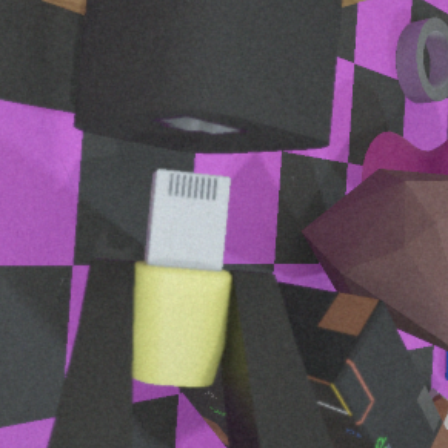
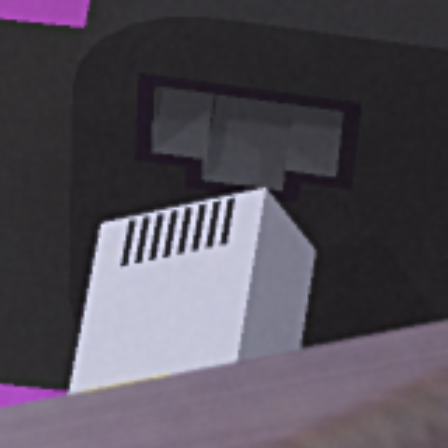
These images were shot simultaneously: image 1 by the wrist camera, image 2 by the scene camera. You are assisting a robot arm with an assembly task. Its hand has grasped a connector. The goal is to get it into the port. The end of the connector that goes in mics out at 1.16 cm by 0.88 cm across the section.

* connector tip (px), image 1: [190, 174]
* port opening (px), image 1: [200, 125]
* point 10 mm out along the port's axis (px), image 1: [195, 186]
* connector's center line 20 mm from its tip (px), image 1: [178, 297]
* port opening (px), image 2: [246, 131]
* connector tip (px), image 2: [208, 233]
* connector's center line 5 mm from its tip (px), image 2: [197, 299]
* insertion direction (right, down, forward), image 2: [0.14, -0.85, 0.50]
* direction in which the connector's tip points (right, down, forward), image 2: [0.14, -0.85, 0.50]
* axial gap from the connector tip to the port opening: 8.2 mm
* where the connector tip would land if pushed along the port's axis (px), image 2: [227, 128]
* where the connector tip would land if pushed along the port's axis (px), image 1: [195, 124]
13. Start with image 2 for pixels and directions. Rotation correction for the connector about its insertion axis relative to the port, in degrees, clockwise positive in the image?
+31
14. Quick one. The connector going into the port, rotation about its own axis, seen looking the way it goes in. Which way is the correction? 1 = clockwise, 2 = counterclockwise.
1
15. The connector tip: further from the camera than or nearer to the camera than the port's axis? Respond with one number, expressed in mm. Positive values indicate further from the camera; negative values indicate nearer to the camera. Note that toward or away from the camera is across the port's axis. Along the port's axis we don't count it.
0.0
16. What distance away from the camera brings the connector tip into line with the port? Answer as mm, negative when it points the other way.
0.0
